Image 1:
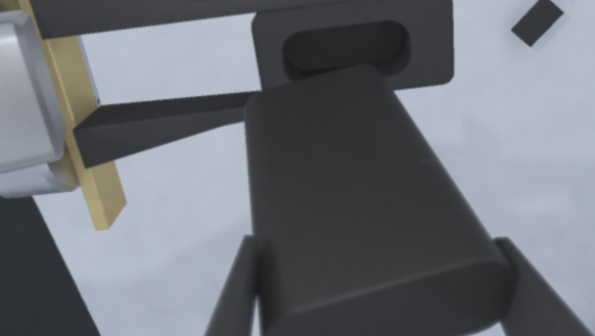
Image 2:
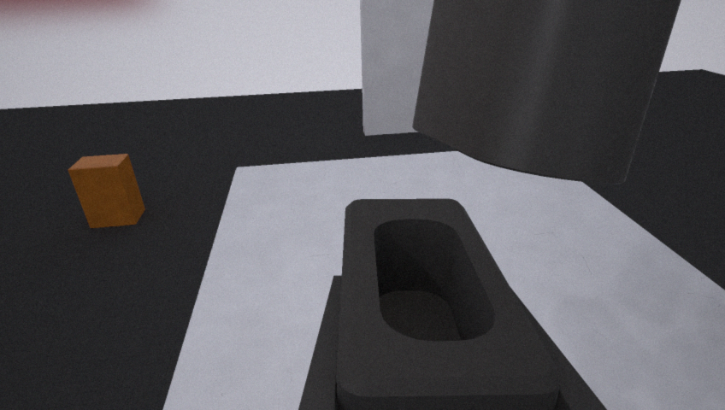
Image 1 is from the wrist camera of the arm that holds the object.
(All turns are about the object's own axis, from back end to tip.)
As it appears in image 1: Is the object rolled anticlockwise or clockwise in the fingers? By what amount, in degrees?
14° anticlockwise

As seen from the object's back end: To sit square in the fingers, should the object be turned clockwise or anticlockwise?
clockwise
